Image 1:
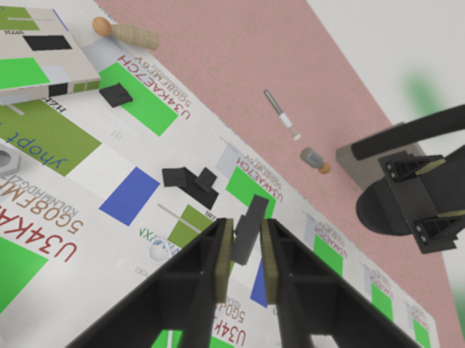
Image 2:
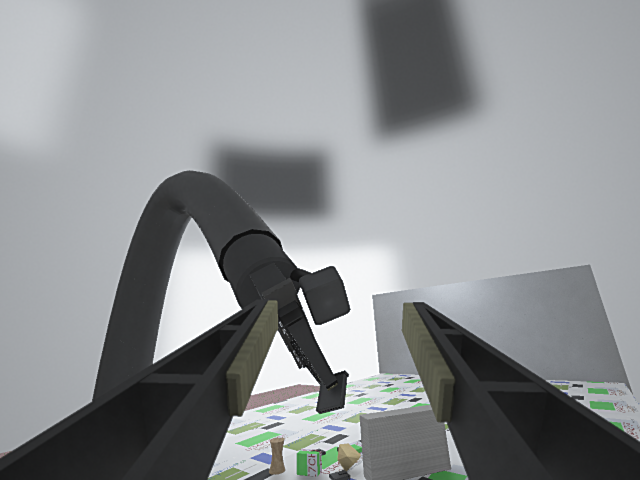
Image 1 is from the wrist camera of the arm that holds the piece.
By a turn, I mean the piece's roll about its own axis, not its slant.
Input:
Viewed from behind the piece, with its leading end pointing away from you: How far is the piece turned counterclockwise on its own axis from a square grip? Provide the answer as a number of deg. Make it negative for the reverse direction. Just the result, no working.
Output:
-23
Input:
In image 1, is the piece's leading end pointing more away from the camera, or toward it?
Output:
Away
